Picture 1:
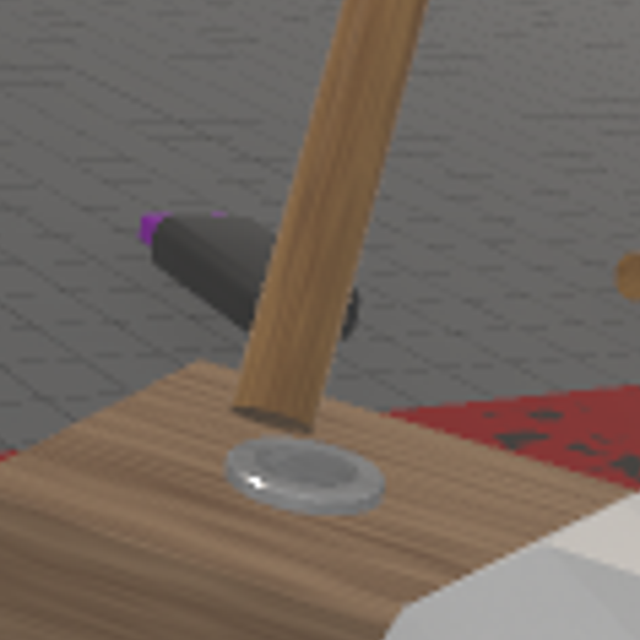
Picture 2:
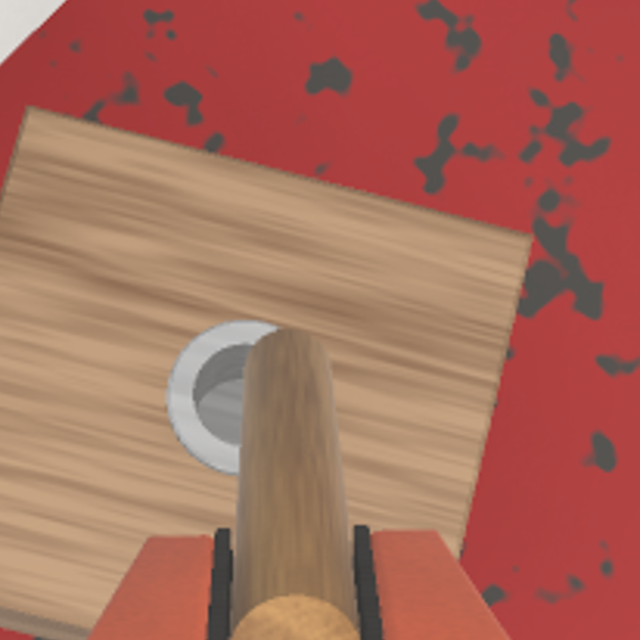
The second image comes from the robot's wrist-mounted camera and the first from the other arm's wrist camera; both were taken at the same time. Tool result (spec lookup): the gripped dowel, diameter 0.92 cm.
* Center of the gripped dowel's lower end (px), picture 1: (271, 419)
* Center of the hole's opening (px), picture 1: (306, 466)
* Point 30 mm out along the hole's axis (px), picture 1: (352, 196)
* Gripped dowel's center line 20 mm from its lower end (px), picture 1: (320, 242)
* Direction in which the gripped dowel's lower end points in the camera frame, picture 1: [-0.27, 0.93, -0.23]
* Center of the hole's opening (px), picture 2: (245, 395)
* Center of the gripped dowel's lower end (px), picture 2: (288, 370)
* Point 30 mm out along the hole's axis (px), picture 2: (255, 322)
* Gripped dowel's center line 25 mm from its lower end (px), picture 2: (289, 444)
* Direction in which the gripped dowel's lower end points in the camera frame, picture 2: [-0.01, -0.31, 0.95]
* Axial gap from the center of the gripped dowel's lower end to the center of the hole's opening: 4.9 mm
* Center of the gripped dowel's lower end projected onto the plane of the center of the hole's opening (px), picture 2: (285, 381)
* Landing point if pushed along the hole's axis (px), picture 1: (264, 462)
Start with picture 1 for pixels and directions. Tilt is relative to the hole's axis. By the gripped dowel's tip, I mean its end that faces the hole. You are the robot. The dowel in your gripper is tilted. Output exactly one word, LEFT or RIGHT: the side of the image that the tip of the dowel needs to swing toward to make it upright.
RIGHT
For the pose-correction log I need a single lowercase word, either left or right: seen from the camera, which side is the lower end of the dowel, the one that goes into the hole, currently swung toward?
left
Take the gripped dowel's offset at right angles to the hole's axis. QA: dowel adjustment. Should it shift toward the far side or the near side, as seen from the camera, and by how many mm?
Far side, 1.1 mm
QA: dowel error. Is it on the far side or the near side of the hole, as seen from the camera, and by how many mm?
Near side, 1.1 mm
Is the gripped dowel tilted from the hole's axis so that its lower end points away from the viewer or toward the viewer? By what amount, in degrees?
Toward, 29°
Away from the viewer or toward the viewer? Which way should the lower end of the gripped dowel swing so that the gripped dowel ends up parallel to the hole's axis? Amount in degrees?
Away, 29°
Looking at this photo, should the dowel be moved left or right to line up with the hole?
It should be moved right.
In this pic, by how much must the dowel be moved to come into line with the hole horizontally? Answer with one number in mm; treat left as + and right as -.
-4.5 mm
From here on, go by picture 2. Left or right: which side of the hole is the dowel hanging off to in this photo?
right
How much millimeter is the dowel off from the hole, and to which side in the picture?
4.3 mm to the right
